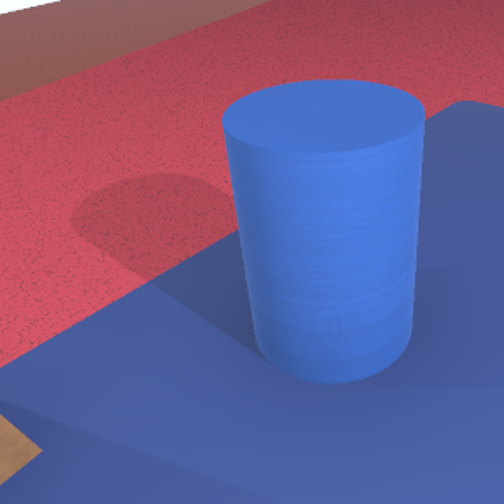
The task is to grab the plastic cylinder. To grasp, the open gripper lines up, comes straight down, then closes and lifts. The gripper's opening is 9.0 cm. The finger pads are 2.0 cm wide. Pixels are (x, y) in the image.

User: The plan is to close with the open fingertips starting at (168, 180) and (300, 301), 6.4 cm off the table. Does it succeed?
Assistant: No
